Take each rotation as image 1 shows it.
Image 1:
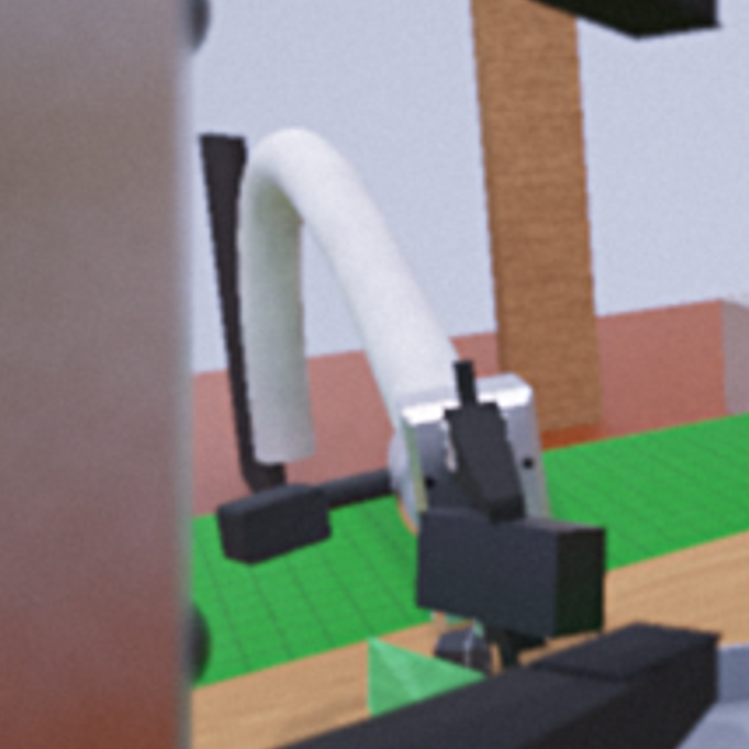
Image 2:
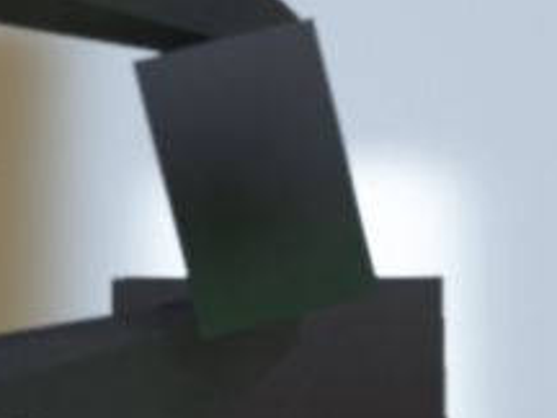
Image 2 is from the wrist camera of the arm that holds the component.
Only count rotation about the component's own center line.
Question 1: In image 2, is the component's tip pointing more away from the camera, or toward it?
away
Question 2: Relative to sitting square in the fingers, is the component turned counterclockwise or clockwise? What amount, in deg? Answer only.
14.1 deg clockwise
